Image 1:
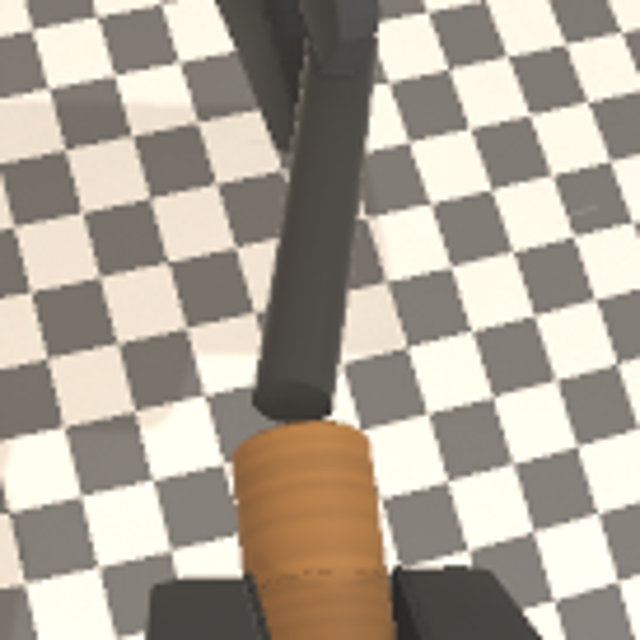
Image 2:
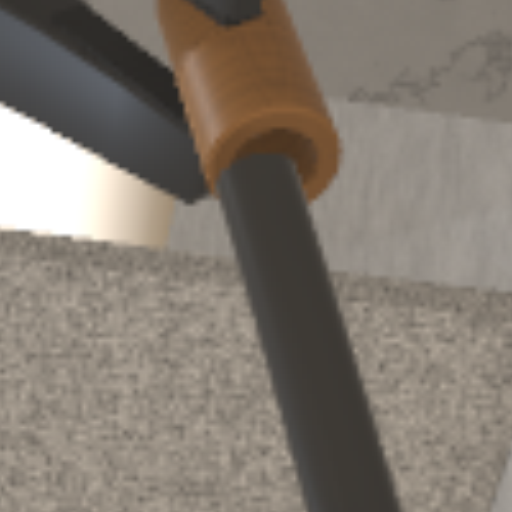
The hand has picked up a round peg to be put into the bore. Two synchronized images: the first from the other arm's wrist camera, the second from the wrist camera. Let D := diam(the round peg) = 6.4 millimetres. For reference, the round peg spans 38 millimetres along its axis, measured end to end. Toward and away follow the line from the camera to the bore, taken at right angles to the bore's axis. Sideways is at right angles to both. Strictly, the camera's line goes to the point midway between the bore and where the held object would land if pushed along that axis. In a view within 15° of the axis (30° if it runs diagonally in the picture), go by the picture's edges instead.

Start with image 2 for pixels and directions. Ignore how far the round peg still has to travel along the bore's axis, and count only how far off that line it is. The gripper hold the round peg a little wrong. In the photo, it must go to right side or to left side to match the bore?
Right side
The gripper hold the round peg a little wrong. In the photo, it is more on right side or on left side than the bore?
Left side
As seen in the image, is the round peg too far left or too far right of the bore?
Too far left
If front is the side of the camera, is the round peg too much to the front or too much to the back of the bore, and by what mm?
Too much to the front, 1.7 mm.
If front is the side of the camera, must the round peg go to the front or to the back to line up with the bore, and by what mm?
To the back, 1.7 mm.
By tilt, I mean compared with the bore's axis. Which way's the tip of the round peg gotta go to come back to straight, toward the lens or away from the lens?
Away
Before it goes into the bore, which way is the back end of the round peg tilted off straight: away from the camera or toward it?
The back end is tilted 17° away from the camera.
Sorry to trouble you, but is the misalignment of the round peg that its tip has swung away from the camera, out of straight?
No
